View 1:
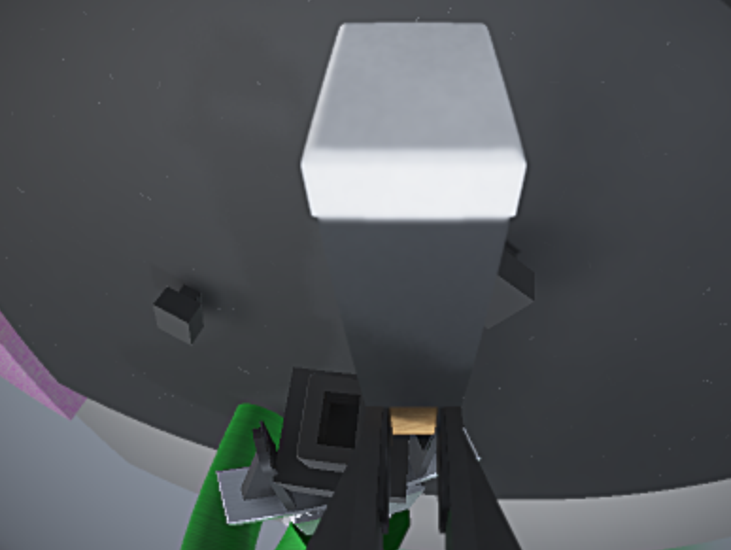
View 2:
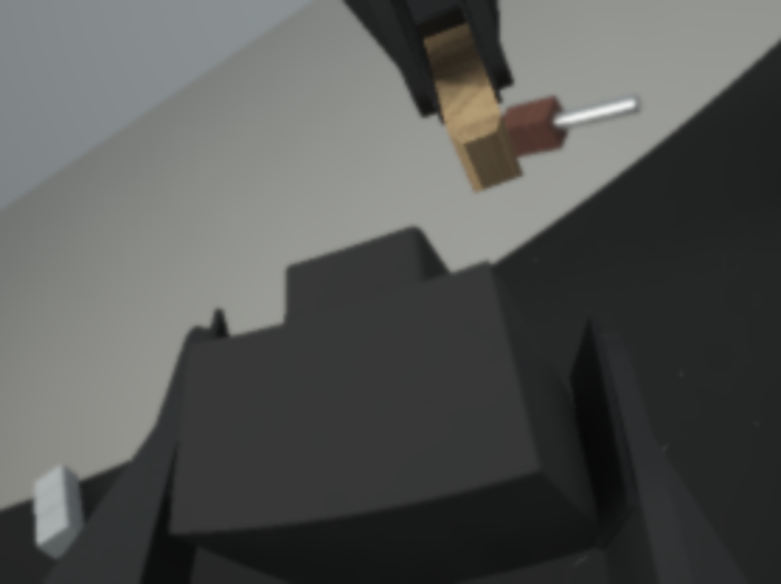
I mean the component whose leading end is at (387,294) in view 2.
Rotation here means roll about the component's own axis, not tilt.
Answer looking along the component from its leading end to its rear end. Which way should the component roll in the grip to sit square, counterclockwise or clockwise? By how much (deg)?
Counterclockwise, 23°

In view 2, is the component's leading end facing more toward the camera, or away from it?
Away

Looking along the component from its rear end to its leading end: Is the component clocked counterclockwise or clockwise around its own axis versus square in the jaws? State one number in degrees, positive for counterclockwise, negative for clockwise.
+23

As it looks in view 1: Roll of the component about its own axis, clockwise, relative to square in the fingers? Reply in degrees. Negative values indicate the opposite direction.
+23

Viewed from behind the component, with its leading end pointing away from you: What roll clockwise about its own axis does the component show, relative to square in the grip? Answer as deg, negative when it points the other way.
-23
